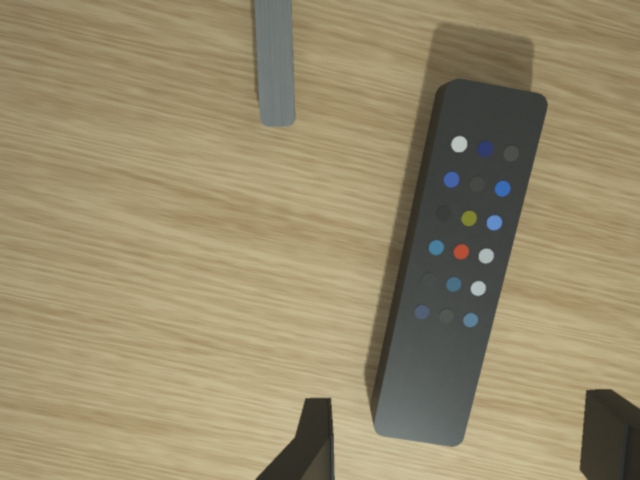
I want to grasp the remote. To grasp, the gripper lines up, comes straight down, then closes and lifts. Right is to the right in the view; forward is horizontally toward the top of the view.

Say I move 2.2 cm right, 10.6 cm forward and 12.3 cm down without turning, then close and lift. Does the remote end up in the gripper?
No

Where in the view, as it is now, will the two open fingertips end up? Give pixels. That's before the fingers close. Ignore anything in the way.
(372, 63) and (510, 60)

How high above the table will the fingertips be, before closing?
1.1 cm

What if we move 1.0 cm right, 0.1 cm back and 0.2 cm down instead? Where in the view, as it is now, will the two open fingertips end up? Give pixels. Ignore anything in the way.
(371, 435) and (616, 428)

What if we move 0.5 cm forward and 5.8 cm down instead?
(326, 331) and (498, 326)

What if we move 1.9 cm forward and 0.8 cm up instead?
(333, 383) and (610, 374)

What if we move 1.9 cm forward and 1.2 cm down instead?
(330, 346) and (565, 339)
